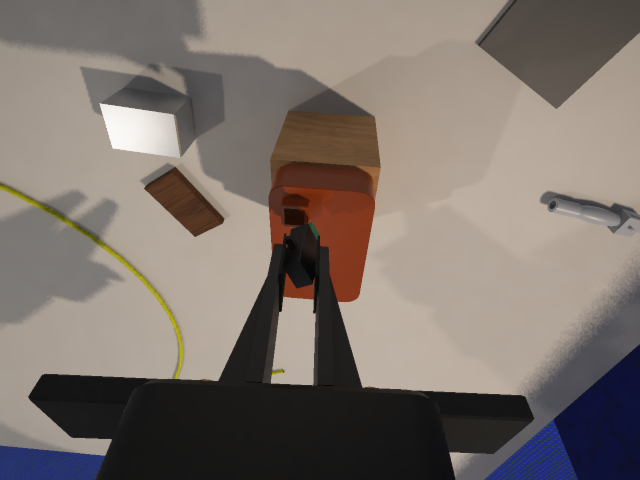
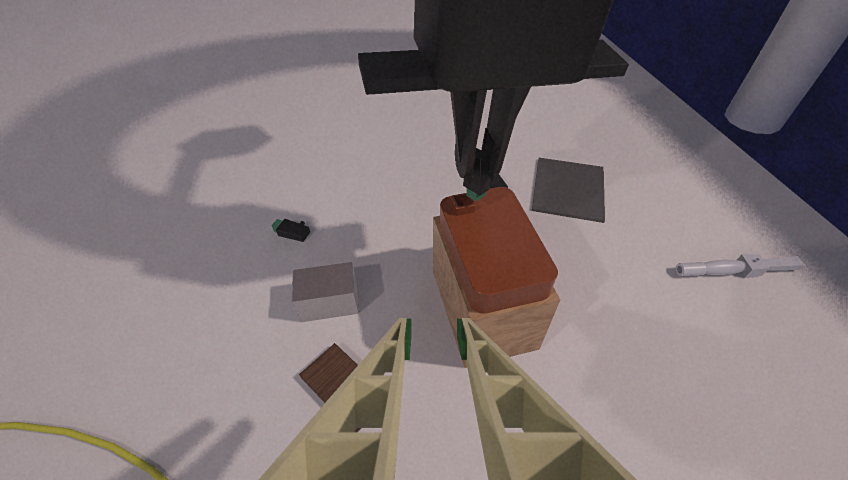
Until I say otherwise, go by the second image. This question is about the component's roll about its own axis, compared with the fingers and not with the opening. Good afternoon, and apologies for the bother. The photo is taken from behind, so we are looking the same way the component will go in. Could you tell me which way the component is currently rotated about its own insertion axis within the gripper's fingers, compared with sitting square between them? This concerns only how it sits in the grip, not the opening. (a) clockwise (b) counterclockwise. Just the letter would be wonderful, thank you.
b
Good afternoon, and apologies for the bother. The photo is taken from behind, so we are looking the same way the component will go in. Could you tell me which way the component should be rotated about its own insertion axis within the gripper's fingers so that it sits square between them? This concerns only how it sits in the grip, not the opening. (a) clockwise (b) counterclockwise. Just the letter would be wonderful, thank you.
a
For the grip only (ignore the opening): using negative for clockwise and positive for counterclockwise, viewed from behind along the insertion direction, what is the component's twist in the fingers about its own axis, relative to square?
29°
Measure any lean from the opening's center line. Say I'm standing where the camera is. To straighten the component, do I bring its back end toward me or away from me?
Toward
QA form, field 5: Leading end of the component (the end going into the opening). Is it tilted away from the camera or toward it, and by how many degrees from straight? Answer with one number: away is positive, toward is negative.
-5°
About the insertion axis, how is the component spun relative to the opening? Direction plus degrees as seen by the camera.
CCW 27°
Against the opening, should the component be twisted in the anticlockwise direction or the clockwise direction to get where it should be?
clockwise
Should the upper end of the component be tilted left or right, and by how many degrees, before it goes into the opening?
Right, 4 degrees
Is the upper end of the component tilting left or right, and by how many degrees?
Left, 4 degrees
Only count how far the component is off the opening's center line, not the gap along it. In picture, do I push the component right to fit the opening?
No
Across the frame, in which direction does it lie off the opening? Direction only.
right
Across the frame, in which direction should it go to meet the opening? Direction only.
left
